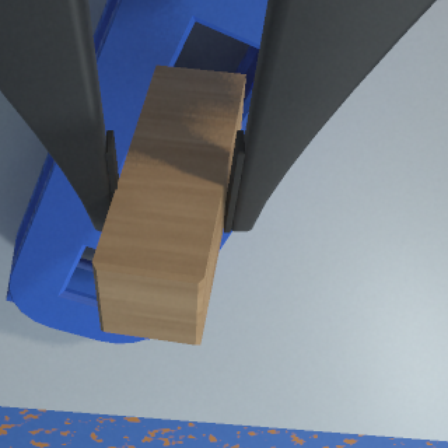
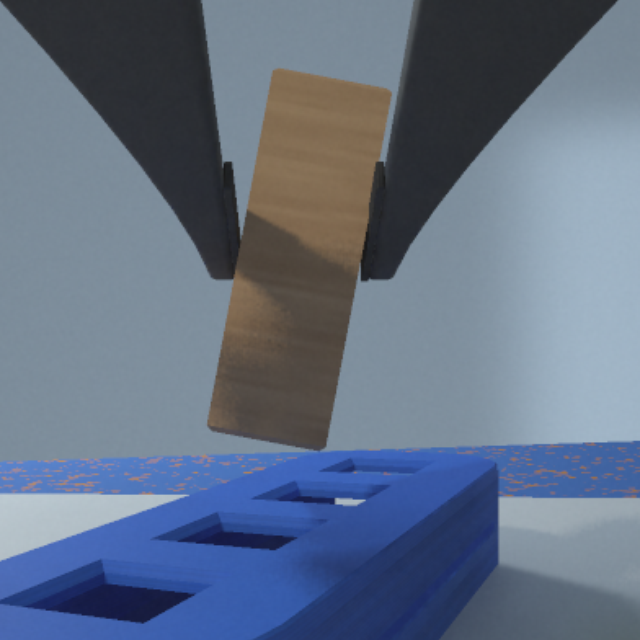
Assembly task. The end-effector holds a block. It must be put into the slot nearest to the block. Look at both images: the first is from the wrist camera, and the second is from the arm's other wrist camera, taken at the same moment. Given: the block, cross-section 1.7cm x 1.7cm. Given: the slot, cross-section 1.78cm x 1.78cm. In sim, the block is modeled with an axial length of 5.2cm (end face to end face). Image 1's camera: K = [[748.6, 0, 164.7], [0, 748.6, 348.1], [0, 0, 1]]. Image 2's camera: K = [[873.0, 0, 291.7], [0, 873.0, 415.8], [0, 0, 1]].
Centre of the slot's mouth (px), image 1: [215, 78]
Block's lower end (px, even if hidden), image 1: [200, 105]
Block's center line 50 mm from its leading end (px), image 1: [150, 298]
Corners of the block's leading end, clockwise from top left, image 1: [161, 66], [242, 75], [236, 141], [161, 133]
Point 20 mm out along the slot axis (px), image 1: [222, 132]
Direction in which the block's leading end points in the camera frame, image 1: [0.18, -0.80, 0.57]
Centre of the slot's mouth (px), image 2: [243, 529]
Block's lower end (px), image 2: [266, 439]
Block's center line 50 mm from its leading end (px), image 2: [327, 111]
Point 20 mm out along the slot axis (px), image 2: [239, 400]
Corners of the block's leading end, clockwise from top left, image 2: [211, 431], [219, 428], [315, 446], [319, 451]
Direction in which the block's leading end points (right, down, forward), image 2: [-0.18, 0.98, 0.01]
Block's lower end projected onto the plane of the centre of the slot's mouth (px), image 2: [269, 531]
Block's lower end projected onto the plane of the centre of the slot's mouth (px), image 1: [196, 68]
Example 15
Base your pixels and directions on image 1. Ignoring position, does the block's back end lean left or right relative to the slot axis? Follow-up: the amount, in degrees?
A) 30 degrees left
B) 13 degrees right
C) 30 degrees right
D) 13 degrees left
D
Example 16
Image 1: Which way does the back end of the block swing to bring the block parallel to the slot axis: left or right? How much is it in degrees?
Right, 13 degrees
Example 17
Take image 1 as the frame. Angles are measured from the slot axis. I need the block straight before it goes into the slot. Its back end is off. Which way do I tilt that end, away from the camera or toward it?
Toward the camera.
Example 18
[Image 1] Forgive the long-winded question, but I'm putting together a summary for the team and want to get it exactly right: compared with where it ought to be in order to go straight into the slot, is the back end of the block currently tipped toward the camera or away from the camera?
Away
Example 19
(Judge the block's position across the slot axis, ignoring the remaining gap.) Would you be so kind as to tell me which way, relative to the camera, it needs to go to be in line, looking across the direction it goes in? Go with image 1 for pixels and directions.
Away from the camera
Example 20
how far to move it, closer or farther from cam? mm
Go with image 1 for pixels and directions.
farther, 3 mm
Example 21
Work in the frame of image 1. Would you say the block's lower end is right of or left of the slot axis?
Left
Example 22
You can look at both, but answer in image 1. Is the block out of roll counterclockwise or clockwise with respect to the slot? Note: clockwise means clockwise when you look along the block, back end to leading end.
Counterclockwise
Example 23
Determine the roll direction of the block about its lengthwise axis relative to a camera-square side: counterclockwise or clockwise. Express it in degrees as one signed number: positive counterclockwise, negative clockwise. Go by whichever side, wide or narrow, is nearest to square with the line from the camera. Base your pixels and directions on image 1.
10
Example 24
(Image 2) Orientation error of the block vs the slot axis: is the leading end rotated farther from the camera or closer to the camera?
Closer
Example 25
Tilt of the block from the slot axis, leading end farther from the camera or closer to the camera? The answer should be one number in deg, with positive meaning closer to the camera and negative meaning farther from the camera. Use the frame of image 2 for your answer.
5
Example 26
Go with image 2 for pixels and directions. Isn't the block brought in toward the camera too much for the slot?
Yes
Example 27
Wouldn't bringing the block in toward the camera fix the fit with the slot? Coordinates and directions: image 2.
No
